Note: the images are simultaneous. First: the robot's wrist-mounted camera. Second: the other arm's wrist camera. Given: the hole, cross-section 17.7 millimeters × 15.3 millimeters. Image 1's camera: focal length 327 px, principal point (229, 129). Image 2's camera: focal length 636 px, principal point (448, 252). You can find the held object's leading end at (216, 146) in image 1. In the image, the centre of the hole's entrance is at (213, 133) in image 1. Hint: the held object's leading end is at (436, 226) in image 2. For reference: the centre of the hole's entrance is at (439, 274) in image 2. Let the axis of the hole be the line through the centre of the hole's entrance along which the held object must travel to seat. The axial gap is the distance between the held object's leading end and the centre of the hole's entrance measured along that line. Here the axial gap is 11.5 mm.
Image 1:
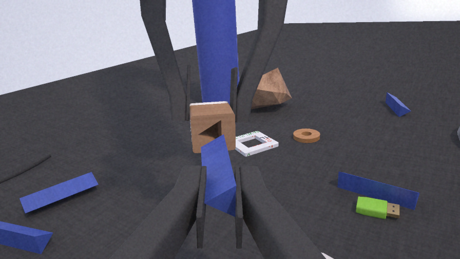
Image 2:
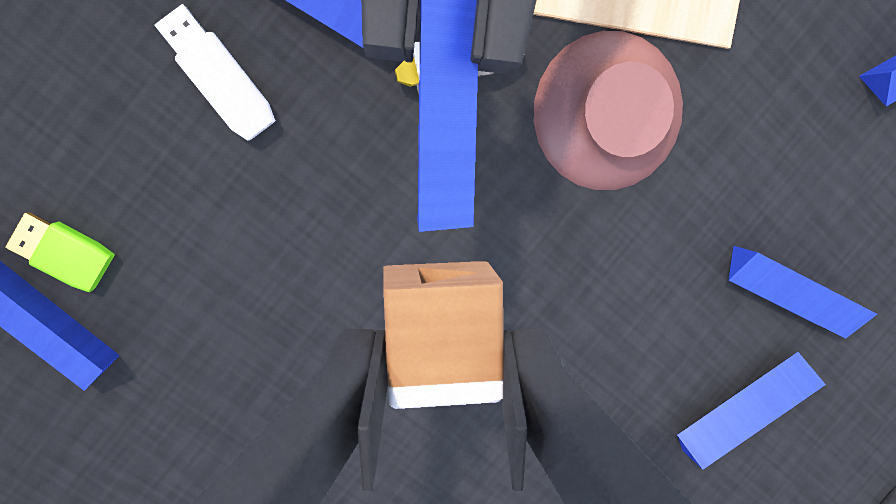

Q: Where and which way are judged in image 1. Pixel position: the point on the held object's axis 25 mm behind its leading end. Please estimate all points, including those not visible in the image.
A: (219, 164)
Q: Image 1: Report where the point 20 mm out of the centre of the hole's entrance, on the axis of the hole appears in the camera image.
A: (217, 145)
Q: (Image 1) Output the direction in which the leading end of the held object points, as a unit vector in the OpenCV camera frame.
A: [-0.11, -0.34, 0.93]
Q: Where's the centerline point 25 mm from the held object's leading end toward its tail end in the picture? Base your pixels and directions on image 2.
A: (438, 126)
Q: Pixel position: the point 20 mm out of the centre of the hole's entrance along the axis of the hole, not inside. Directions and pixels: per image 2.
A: (437, 195)
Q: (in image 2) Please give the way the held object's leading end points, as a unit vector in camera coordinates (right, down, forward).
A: [-0.02, 0.98, 0.20]
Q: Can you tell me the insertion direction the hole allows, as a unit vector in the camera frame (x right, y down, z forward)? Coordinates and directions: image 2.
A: [0.02, 0.98, 0.20]
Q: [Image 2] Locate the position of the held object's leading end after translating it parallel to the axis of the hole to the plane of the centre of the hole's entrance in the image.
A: (437, 270)
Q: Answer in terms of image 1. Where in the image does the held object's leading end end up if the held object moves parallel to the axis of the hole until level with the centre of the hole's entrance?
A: (214, 139)
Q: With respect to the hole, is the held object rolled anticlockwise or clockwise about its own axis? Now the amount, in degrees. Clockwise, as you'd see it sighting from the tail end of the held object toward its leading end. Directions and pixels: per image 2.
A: 2° clockwise
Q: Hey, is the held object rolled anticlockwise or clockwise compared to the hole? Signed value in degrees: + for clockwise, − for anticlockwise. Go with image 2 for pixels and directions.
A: +2
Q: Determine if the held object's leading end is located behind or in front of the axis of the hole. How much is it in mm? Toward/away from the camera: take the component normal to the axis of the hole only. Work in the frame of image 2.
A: 4.4 mm behind
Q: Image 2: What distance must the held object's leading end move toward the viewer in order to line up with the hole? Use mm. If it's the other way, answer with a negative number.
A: +4.4
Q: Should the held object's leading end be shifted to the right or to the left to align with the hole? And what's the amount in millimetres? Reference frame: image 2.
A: 0.4 mm right
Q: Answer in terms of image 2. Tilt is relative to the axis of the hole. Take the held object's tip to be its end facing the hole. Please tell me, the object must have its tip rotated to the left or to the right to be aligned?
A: To the right.
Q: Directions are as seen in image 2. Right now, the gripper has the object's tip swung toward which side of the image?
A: Left
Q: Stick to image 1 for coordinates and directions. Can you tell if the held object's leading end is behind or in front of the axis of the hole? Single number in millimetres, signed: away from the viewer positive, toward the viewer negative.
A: +4.3
